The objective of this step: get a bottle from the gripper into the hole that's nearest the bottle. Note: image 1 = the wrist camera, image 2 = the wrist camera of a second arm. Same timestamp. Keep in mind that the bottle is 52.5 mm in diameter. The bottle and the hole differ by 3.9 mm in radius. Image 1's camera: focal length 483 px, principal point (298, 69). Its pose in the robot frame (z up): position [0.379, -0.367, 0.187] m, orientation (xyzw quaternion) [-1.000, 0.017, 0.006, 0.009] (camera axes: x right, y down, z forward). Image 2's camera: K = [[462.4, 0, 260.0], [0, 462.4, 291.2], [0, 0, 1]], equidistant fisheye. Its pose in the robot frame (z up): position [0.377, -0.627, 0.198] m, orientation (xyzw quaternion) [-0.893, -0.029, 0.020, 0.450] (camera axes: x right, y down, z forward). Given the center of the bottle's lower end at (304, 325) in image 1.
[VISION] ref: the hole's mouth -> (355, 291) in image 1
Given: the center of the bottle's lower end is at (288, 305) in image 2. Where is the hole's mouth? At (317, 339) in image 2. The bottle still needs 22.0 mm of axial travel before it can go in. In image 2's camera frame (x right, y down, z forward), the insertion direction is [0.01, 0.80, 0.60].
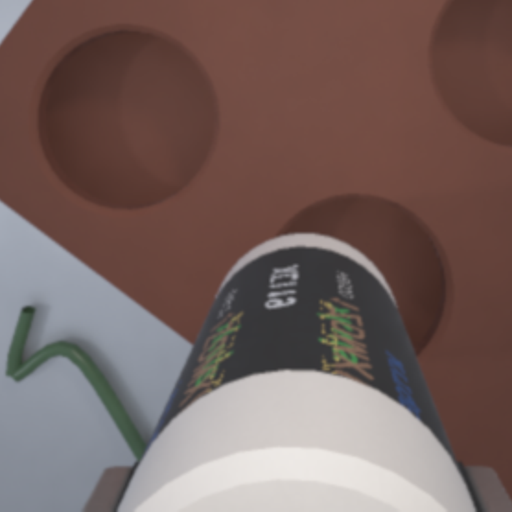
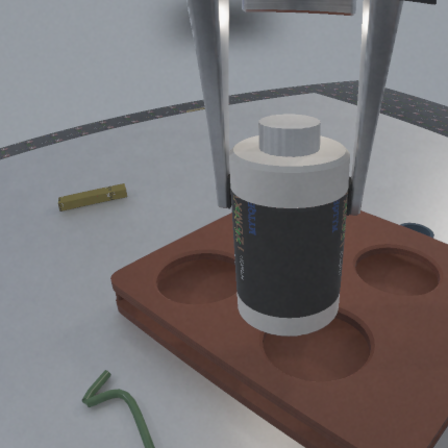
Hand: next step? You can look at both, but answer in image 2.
Shift the bottle 16.8 mm to the right. Then guide it straight in.
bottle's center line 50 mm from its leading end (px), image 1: (300, 460)
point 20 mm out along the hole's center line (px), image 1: (363, 322)
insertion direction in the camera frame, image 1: [0.01, 0.02, 1.00]
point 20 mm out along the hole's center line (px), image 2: (319, 310)
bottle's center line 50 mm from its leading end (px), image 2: (289, 219)
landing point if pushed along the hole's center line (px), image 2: (287, 337)
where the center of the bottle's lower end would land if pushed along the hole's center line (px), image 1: (304, 290)

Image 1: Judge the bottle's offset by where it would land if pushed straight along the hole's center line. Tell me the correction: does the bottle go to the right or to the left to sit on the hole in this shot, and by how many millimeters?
To the right, 16.7 millimeters

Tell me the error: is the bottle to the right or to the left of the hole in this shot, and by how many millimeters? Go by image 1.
To the left, 16.7 millimeters
